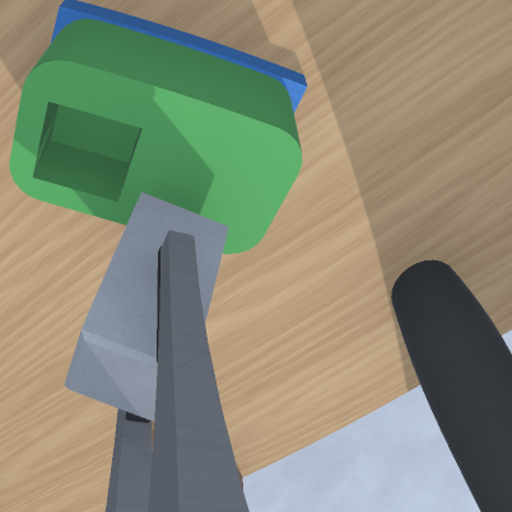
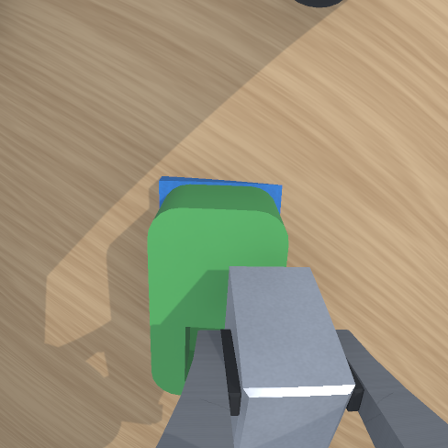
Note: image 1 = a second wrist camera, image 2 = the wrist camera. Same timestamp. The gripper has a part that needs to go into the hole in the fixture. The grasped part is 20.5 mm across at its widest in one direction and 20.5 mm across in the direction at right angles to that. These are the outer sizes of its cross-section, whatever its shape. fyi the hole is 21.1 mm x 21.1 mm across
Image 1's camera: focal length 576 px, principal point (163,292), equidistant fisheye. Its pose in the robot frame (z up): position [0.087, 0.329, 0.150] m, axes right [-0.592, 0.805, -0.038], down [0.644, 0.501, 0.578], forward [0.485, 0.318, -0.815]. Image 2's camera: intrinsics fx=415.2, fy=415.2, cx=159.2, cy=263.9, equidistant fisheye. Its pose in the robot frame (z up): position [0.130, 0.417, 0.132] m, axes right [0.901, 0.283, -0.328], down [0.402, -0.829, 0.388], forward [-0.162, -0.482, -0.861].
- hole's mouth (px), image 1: (84,153)
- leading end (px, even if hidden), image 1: (172,237)
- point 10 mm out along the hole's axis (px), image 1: (75,178)
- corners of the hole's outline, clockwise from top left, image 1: (48,101), (142,128), (117,202), (32,177)
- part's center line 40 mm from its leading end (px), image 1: (124,376)
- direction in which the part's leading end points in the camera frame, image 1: [0.24, -0.71, 0.66]
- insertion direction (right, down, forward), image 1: [0.09, -0.71, 0.70]
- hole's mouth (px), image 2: (219,357)
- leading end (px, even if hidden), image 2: (265,297)
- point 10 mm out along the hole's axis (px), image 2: (218,378)
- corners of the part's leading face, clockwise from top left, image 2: (233,267), (304,268), (293,324), (228,324)
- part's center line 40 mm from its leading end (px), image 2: (290,420)
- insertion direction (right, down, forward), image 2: [0.15, -0.40, 0.90]
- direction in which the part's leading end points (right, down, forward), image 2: [0.08, -0.52, 0.85]
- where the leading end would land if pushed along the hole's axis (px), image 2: (263,287)
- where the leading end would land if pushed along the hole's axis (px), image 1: (174,220)
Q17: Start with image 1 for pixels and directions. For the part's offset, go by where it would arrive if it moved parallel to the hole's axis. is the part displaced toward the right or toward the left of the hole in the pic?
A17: toward the right
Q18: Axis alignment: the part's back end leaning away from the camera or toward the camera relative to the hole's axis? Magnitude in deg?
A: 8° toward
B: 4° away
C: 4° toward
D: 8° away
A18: B
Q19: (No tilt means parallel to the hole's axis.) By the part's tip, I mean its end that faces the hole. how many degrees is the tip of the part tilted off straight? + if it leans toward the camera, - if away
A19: +4°
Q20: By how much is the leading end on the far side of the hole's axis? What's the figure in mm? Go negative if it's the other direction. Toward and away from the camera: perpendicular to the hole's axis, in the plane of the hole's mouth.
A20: 12.9
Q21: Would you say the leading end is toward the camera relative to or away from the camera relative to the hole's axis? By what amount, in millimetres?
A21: away, 12.9 mm
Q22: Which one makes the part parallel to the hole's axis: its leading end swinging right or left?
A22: left
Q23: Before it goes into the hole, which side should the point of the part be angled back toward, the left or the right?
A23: It should be angled back toward the left.
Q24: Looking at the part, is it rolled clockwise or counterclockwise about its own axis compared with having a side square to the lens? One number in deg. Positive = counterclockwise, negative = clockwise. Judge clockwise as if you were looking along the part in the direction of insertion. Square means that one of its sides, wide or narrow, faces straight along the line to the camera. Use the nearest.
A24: -3
